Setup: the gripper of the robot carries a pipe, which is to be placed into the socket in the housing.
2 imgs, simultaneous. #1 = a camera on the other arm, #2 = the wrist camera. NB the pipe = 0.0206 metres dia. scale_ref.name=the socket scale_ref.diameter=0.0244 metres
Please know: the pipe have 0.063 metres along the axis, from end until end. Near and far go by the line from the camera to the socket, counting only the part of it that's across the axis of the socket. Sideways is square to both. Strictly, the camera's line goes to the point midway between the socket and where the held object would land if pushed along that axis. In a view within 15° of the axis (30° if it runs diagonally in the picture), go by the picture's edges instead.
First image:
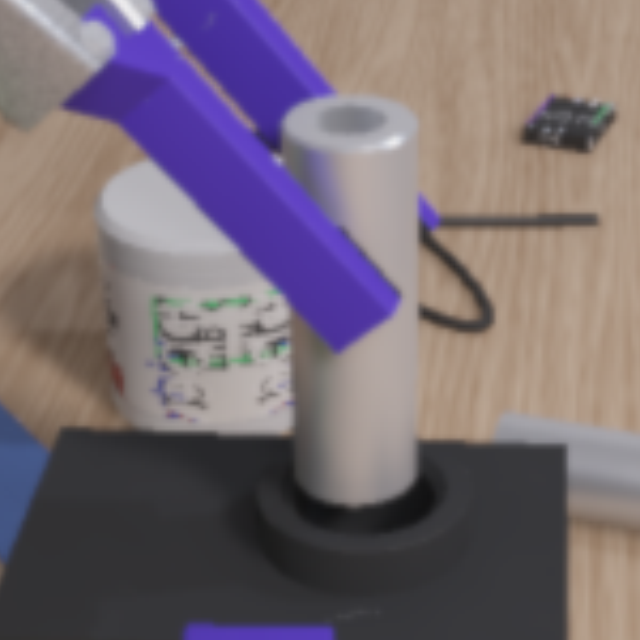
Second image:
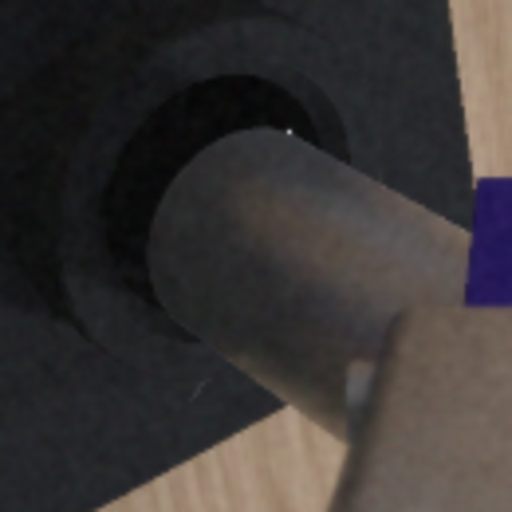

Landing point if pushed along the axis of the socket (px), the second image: [220, 218]
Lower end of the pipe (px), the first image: [355, 469]
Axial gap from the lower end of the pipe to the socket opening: 4 mm
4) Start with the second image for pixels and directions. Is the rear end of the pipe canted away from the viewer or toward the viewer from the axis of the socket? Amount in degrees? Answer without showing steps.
0°
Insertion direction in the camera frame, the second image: [-0.69, -0.25, 0.68]
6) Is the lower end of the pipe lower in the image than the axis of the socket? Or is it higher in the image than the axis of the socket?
Lower
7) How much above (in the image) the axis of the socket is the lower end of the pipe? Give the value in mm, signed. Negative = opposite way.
-2
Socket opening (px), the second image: [228, 204]
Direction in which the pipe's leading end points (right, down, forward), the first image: [0.02, 0.83, 0.56]
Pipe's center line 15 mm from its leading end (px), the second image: [337, 294]
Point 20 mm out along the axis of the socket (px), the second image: [352, 282]
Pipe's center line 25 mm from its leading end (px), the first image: [353, 340]
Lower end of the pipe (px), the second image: [243, 234]
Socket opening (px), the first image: [363, 486]
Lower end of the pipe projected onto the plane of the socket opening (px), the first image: [355, 489]
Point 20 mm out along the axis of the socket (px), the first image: [361, 385]
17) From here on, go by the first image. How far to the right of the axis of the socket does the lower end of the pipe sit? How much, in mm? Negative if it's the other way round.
-1
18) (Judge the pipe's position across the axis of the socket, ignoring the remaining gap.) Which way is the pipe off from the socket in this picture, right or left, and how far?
Left, 1 mm
